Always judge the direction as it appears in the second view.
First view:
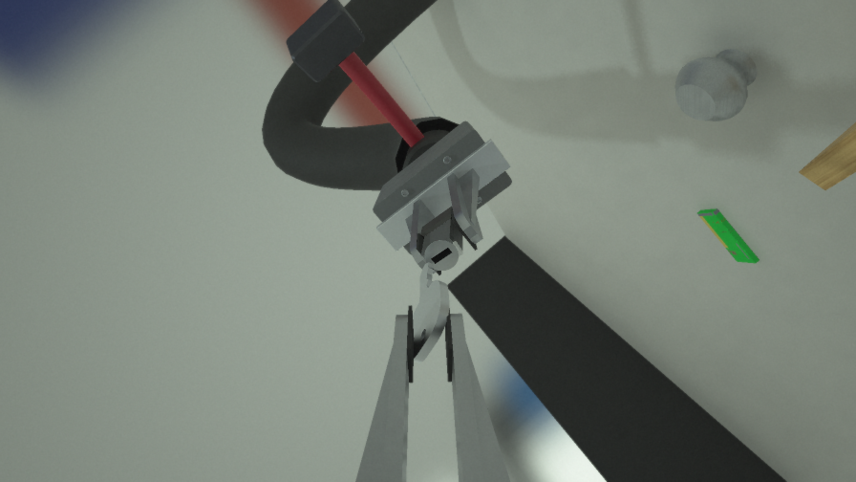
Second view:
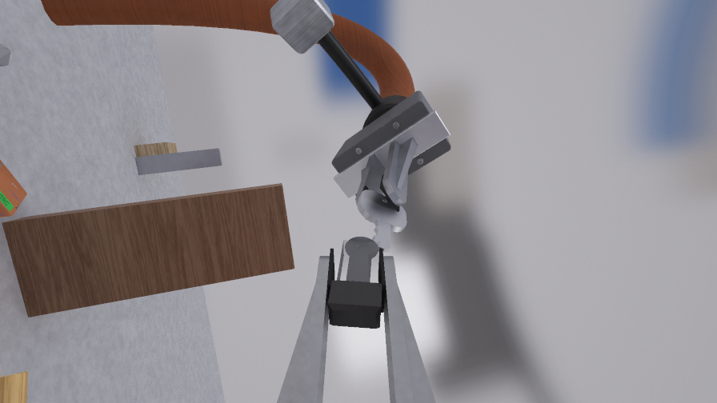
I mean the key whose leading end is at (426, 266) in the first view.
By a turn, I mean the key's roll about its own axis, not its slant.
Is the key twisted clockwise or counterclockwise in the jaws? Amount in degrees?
27° counterclockwise
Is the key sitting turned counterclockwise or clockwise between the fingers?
counterclockwise
